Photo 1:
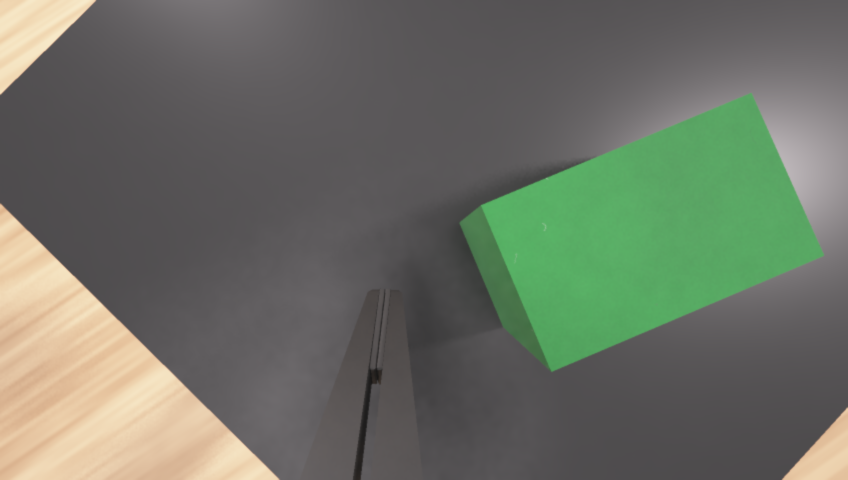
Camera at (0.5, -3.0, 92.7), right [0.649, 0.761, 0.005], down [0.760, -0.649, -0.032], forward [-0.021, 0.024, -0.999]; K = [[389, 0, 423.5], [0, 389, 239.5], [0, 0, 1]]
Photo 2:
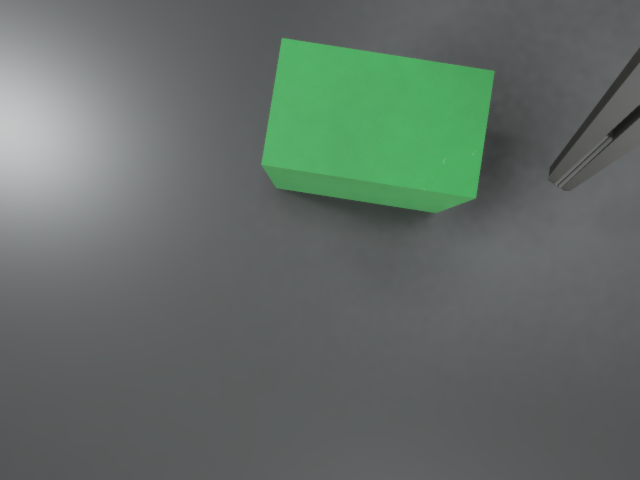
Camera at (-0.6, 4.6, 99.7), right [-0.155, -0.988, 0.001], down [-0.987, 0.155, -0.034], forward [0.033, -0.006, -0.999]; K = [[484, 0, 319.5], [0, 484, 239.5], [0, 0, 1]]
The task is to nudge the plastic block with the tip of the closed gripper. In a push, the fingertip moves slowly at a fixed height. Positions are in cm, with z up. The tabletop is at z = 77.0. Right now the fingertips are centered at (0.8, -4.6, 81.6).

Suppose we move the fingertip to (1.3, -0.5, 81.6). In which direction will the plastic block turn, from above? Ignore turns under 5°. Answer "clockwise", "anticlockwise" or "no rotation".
clockwise
